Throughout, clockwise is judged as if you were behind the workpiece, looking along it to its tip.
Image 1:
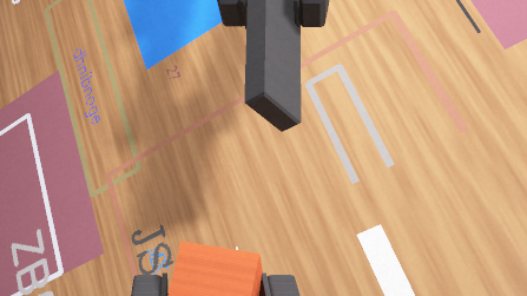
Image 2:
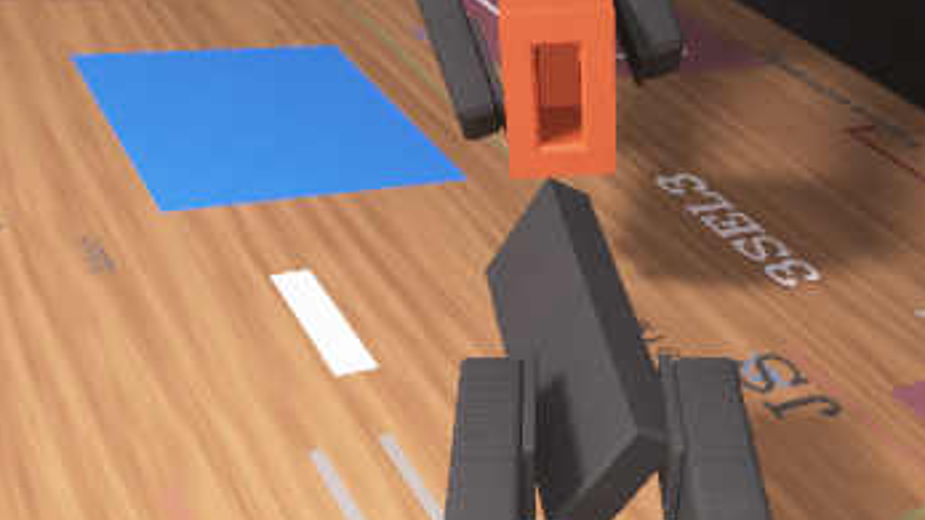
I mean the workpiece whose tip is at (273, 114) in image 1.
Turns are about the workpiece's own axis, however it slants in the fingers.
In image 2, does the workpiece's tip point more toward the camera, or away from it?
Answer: away

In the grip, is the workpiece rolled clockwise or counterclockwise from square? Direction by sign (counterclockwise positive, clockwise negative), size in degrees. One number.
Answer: -32
